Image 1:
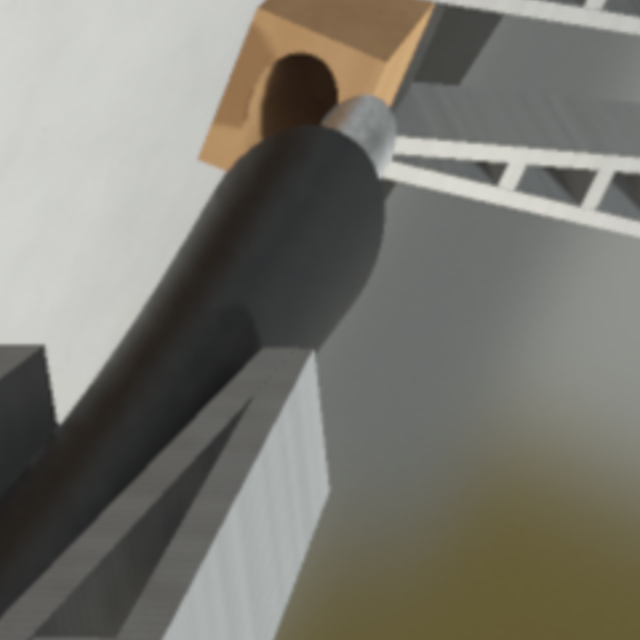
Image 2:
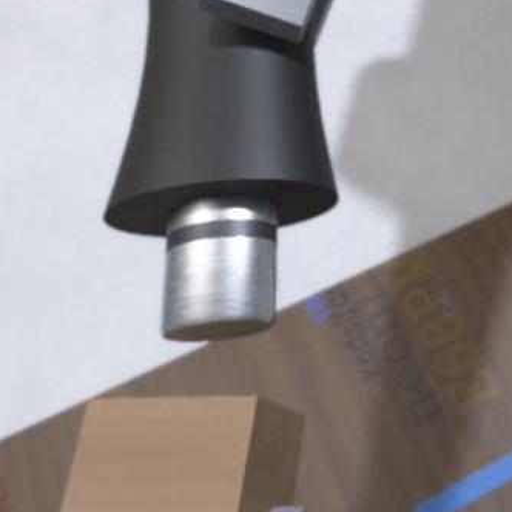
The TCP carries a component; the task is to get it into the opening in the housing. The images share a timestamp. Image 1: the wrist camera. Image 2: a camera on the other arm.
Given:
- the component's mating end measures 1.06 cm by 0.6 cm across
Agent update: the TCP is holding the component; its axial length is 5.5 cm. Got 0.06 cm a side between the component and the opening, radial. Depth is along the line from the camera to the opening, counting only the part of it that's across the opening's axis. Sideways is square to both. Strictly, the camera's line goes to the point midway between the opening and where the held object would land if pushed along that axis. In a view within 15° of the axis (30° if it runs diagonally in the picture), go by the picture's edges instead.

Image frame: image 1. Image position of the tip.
(356, 142)
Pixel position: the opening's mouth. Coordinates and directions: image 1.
(291, 111)
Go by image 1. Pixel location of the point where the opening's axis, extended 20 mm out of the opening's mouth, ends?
(178, 238)
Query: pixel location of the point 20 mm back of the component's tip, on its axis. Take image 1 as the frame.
(241, 314)
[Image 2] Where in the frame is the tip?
(218, 331)
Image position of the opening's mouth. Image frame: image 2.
(204, 407)
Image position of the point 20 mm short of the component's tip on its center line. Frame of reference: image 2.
(226, 148)
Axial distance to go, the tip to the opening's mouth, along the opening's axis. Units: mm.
6 mm
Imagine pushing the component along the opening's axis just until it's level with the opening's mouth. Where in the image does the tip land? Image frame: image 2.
(206, 394)
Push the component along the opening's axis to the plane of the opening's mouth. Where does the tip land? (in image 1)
(381, 109)
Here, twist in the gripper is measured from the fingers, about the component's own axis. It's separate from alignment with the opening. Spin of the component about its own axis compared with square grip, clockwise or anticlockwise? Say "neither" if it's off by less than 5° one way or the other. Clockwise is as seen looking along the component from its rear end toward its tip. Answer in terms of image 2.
clockwise
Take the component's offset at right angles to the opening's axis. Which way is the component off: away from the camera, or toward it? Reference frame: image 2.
toward
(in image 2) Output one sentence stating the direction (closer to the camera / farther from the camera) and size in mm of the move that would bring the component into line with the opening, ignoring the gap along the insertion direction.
Move it 8 mm farther from the camera.
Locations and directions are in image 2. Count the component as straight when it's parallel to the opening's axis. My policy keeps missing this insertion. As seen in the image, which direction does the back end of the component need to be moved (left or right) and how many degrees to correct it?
Right, 7.1 degrees
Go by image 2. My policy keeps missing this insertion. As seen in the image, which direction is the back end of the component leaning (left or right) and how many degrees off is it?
Left, 7.1 degrees
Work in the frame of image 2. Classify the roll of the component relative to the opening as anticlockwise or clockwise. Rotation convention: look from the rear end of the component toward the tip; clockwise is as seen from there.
clockwise
